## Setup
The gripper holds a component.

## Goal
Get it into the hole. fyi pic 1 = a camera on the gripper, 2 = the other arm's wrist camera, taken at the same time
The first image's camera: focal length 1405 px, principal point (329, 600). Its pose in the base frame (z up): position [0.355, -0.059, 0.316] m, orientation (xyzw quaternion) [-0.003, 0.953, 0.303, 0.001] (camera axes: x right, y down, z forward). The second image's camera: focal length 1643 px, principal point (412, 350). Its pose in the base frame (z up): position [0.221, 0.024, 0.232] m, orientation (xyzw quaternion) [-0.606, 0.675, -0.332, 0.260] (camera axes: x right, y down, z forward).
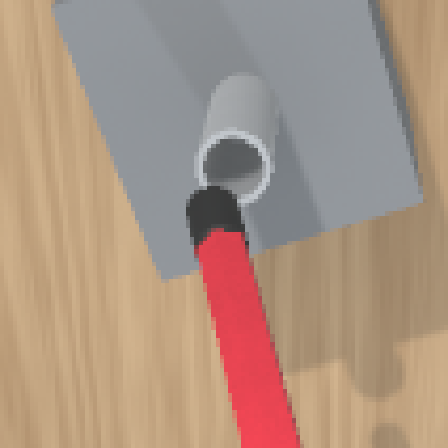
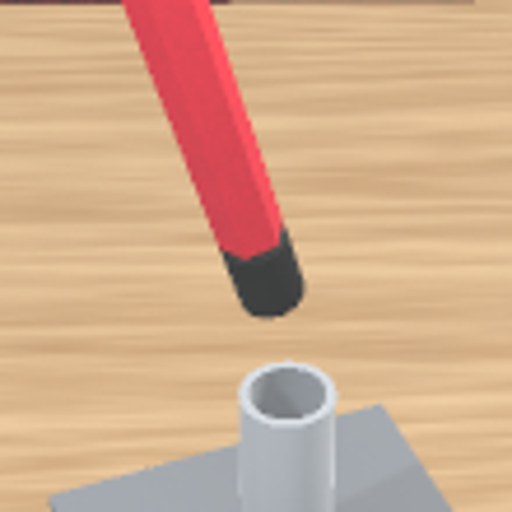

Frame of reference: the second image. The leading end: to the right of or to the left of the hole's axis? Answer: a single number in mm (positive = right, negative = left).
-2
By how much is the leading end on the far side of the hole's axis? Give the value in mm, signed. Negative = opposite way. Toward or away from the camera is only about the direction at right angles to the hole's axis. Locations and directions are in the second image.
3
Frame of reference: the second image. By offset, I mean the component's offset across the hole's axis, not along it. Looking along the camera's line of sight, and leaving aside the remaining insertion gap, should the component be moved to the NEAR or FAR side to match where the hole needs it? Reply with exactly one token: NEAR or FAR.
NEAR
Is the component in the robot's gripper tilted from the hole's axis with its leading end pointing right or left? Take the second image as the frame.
Right
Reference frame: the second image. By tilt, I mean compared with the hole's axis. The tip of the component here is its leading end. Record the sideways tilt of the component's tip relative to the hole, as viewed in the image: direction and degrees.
Right, 13°
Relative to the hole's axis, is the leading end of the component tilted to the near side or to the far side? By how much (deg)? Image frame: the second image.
13° to the far side
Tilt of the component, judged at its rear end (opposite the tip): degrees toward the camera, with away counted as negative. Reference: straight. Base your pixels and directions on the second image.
13°
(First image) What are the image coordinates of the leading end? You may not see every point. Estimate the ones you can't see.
(211, 206)
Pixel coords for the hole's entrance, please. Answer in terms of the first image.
(233, 168)
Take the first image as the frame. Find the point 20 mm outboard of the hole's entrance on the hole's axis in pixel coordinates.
(225, 213)
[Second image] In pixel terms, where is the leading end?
(274, 296)
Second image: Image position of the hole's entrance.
(287, 393)
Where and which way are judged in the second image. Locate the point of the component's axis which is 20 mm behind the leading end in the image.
(232, 183)
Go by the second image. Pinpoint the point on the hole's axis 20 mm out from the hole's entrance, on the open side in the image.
(288, 262)
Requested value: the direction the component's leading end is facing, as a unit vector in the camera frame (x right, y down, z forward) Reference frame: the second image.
[0.16, 0.59, 0.79]
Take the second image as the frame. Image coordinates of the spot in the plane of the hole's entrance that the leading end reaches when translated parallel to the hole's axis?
(274, 379)
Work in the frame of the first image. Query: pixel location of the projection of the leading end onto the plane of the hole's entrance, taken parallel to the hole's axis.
(217, 177)
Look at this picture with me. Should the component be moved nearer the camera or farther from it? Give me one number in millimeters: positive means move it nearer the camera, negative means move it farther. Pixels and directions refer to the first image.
+2 mm
